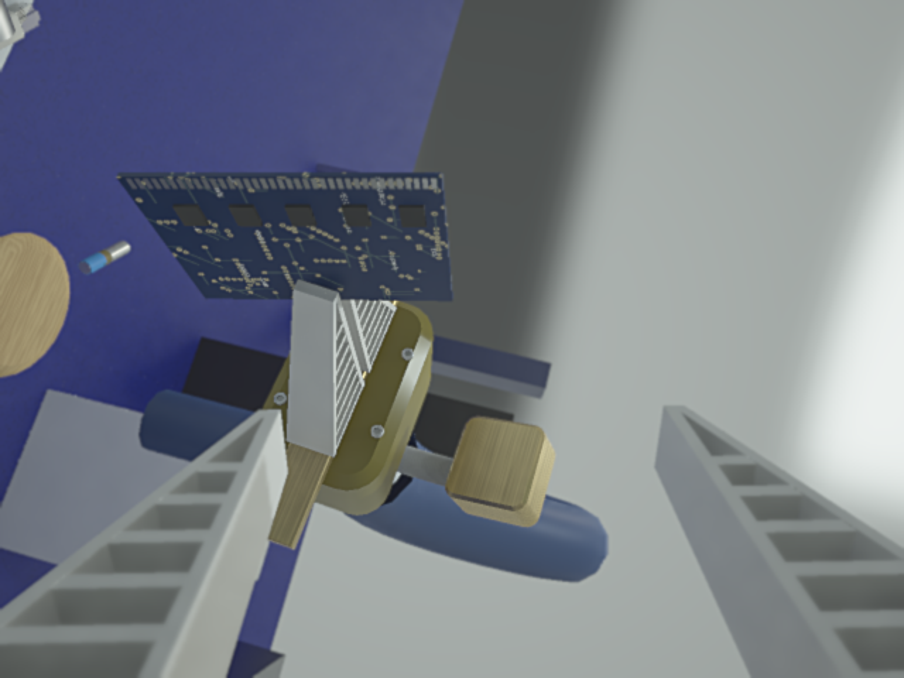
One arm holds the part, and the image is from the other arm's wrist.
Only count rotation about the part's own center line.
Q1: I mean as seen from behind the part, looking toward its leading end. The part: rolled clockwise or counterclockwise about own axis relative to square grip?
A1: clockwise

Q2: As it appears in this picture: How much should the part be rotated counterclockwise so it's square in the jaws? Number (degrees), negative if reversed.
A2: -16.3

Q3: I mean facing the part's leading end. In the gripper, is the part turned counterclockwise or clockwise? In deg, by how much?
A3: counterclockwise, 16.3°
